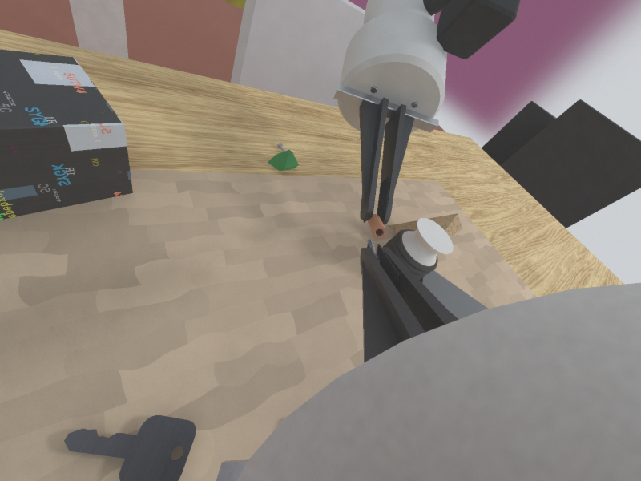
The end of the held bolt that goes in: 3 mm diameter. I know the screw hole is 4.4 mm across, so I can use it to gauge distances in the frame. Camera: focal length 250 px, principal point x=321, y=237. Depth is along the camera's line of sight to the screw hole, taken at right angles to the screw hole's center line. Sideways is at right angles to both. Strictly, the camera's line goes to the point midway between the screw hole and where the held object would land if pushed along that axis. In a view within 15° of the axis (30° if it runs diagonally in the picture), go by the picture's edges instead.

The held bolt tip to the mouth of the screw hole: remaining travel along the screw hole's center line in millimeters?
11.5 mm
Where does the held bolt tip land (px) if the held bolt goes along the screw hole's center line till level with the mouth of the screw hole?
x=367, y=233
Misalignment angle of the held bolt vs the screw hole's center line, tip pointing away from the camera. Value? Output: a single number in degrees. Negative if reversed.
2
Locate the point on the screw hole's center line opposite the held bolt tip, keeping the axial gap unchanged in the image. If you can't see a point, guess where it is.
x=382, y=240
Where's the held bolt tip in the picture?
x=369, y=241
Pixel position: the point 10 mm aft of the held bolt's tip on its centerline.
x=371, y=248
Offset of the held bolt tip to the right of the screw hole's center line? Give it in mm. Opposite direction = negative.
-6.9
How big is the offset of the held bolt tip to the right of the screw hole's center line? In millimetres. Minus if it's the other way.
-6.9
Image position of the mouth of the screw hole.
x=379, y=232
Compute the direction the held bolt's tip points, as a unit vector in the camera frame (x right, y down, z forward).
[0.08, -0.38, 0.92]
